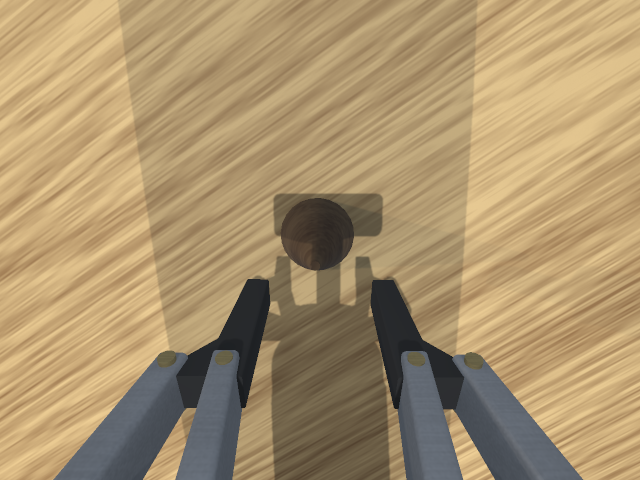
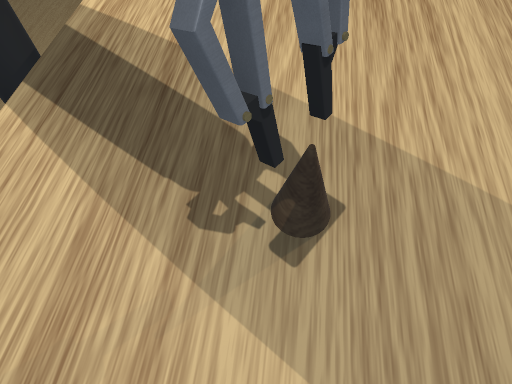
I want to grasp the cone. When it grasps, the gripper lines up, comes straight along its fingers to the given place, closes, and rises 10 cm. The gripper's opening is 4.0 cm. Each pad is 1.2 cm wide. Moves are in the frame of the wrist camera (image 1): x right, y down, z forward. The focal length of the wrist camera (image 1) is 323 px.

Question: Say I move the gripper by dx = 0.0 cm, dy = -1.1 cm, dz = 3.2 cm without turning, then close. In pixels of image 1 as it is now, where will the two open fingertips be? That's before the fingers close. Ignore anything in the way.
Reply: (279, 259) and (361, 259)

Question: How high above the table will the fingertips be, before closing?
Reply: 4.7 cm

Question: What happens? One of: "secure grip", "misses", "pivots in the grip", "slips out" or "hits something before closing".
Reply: secure grip

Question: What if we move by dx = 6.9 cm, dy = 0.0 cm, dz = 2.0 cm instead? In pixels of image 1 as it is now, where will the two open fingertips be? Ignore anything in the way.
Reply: (427, 285) and (515, 285)

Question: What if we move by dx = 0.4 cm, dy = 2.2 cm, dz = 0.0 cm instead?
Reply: (280, 347) and (382, 347)

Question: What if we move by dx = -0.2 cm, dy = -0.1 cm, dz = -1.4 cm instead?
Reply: (256, 295) and (370, 296)

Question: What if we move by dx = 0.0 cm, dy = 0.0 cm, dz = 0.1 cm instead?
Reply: (269, 292) and (371, 292)
